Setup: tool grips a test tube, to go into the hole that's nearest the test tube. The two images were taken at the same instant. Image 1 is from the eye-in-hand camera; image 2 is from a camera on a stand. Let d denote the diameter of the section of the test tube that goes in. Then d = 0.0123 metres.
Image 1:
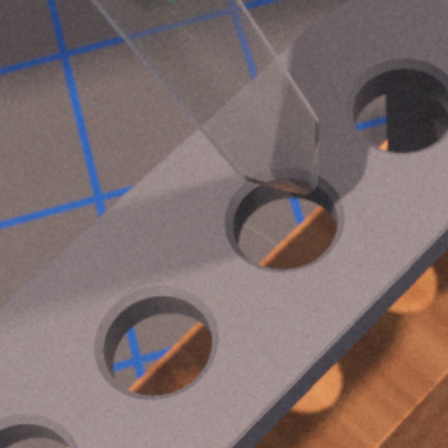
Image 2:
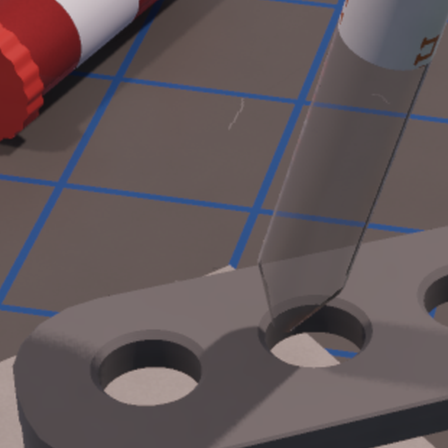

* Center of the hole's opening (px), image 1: (284, 219)
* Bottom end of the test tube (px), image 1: (306, 184)
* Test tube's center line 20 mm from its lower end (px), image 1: (243, 99)
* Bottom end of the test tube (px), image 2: (282, 323)
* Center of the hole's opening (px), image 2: (315, 330)
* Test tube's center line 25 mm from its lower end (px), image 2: (328, 196)
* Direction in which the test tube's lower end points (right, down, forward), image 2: [-0.32, 0.66, 0.68]
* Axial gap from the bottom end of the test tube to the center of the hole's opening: 2.6 mm
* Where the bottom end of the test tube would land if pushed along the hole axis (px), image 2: (283, 338)
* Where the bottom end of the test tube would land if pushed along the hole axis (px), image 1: (308, 194)
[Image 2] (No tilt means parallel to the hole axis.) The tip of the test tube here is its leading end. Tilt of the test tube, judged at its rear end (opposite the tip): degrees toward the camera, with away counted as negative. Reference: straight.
7°
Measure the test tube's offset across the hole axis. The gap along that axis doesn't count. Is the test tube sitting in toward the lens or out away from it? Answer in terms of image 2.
in
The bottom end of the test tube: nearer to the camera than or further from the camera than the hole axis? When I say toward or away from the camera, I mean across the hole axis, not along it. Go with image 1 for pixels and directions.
Further
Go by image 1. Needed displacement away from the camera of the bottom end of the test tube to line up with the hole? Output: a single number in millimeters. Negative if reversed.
-3.1
